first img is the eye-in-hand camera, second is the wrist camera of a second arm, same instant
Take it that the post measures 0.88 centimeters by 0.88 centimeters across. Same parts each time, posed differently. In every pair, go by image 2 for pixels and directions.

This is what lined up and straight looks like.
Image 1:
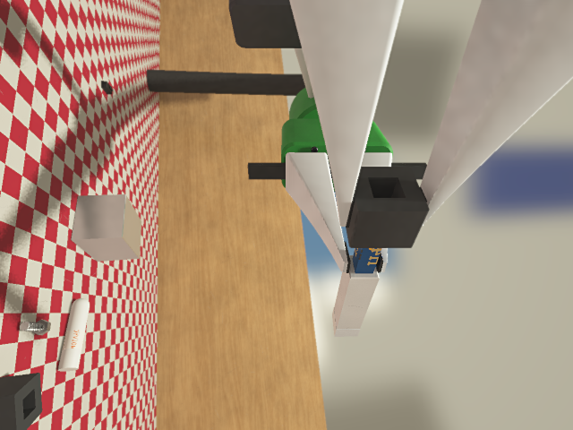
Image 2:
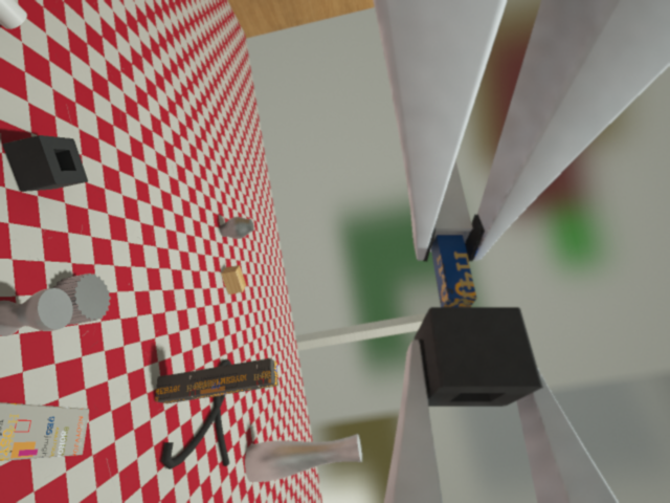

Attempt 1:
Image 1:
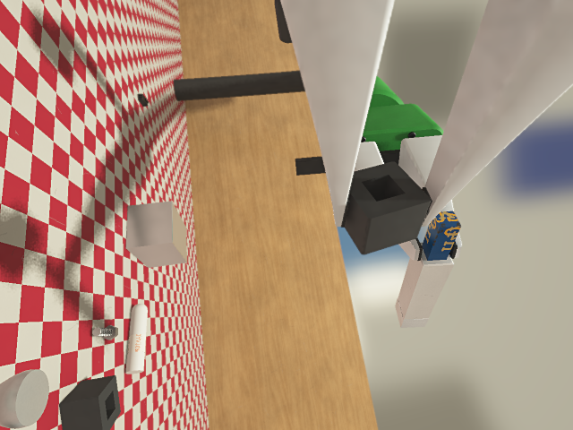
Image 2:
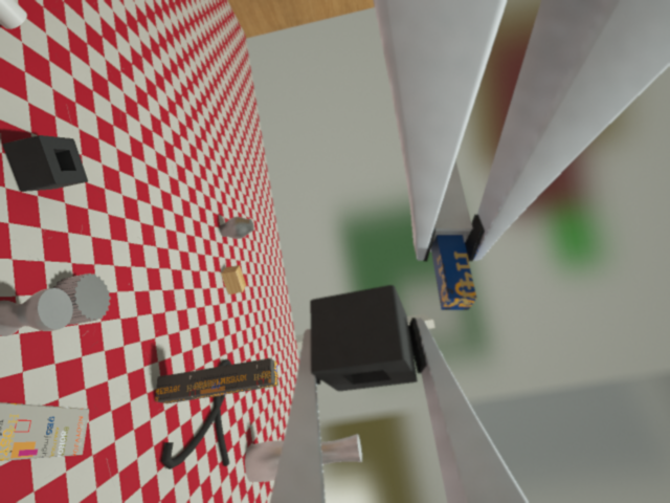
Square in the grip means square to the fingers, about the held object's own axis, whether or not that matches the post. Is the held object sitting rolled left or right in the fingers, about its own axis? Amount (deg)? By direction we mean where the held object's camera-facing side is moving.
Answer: left, 18 degrees

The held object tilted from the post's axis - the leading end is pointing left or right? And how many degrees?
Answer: left, 3 degrees

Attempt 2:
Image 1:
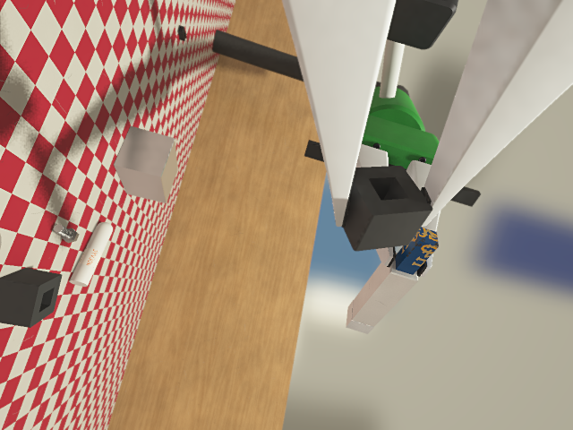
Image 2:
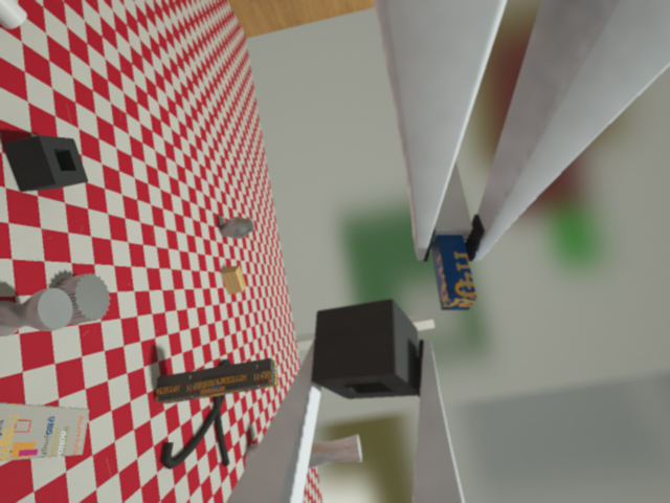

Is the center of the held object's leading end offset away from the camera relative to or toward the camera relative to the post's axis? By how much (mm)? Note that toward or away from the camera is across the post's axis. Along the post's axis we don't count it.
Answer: away, 0.2 mm

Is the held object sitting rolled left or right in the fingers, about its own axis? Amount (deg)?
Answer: left, 13 degrees

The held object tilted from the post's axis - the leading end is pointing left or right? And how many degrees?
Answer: right, 3 degrees
